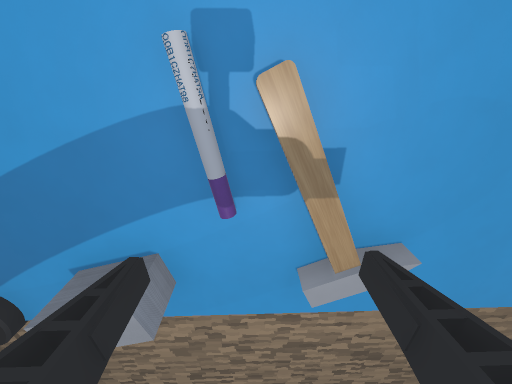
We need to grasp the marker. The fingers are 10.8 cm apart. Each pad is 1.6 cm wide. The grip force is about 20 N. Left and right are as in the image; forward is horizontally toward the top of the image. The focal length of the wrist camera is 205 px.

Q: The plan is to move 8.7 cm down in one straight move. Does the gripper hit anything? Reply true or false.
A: true

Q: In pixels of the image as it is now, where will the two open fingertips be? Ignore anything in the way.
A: (192, 192) and (313, 189)

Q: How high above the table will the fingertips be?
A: 1.0 cm

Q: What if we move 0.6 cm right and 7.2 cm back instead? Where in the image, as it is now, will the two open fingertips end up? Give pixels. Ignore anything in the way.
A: (182, 349) and (345, 343)

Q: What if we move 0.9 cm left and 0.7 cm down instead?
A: (135, 259) and (338, 253)

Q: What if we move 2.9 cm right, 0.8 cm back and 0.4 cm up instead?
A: (205, 286) and (417, 280)

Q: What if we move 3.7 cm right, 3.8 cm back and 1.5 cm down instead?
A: (229, 292) and (393, 287)
